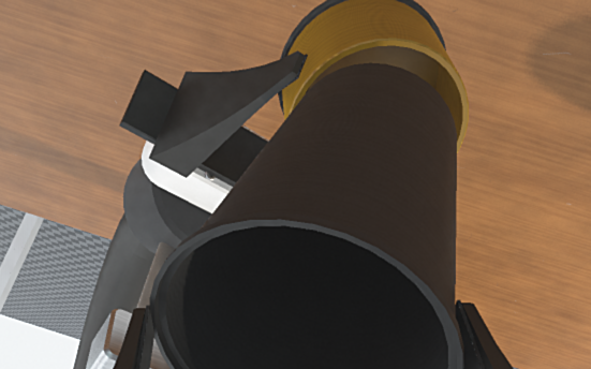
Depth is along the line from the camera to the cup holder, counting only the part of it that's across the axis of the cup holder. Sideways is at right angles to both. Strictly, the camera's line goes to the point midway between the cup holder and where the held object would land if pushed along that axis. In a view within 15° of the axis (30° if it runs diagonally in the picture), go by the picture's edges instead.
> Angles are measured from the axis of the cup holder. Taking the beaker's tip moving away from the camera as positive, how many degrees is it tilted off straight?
7°
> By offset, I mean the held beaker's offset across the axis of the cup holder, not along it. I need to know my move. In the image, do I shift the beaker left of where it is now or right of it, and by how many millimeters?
Right of it, 2.8 mm
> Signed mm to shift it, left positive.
-2.8 mm
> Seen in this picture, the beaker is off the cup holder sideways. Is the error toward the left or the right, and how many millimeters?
Toward the left, 2.8 mm
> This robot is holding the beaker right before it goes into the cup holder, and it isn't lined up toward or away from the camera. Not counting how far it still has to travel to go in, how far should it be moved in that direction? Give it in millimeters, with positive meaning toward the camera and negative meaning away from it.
-3.5 mm
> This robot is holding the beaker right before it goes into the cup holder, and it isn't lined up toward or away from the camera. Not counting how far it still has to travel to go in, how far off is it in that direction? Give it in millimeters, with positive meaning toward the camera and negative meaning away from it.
+3.5 mm
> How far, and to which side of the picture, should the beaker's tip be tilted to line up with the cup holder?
16° to the left
